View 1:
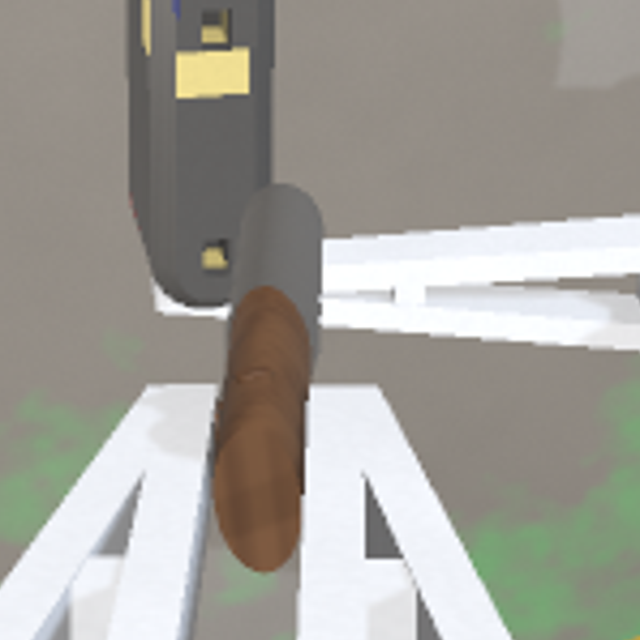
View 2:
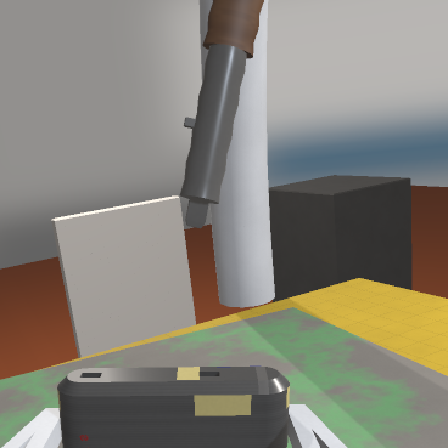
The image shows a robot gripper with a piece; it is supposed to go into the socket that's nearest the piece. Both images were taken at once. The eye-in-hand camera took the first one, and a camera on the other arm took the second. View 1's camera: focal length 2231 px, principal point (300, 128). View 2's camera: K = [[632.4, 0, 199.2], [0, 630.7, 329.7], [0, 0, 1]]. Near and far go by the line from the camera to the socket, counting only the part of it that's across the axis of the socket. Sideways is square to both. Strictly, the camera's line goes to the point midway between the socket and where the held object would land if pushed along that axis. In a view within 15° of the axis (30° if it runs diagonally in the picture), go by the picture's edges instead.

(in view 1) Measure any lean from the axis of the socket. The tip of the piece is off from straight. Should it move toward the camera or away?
toward
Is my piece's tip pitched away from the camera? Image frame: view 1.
Yes.
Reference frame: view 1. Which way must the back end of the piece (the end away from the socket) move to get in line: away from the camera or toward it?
Away from the camera
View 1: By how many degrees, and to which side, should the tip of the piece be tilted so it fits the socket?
8° to the left
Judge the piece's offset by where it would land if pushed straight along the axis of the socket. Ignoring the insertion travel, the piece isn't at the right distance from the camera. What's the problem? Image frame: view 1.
It's too far from the camera.
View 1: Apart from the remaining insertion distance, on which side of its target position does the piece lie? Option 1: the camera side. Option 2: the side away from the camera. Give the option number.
2
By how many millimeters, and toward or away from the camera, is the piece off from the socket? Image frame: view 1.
2 mm away from the camera.
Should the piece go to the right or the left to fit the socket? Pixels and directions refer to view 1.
It should go to the right.
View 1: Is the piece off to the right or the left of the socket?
It's off to the left.
